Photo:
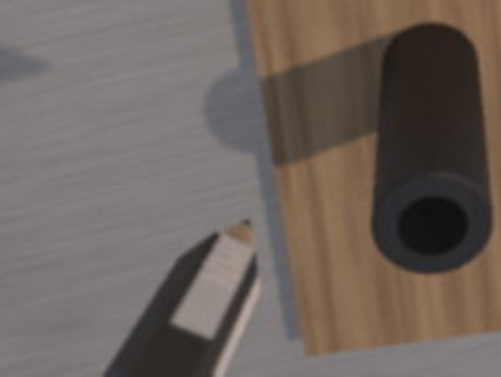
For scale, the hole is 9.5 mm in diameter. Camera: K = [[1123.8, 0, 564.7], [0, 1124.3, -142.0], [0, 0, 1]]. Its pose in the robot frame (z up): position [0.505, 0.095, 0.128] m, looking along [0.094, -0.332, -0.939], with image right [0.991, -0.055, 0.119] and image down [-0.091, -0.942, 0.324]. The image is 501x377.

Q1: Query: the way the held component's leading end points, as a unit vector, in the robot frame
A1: [0.03, -0.27, -0.96]
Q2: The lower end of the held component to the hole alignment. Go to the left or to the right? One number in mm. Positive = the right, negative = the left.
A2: 22.6
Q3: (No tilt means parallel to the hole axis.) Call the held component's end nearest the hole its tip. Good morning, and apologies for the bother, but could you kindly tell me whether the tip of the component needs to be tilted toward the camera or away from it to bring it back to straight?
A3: Toward
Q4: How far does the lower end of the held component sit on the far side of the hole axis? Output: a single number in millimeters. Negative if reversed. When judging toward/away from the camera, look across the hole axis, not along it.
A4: -9.8
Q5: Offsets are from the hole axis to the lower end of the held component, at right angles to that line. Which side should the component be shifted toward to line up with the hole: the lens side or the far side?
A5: the far side
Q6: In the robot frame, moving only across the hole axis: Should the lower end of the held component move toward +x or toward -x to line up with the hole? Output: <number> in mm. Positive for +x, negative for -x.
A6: 20.1
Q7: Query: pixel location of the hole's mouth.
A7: (432, 226)
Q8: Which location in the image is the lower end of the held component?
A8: (246, 223)
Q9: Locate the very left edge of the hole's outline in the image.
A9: (396, 224)
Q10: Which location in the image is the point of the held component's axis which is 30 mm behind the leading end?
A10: (176, 354)
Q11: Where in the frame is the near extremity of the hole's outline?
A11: (436, 195)
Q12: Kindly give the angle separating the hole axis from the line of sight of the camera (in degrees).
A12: 36.9°
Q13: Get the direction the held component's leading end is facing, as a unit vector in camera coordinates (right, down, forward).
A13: [-0.07, -0.06, 1.00]
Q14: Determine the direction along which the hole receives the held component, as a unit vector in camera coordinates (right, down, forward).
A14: [-0.12, -0.32, 0.94]
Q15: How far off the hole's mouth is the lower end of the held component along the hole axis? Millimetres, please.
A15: 14.2 mm
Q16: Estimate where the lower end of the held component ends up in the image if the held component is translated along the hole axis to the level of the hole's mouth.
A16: (263, 152)
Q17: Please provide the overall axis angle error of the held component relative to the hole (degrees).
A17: 15.5°
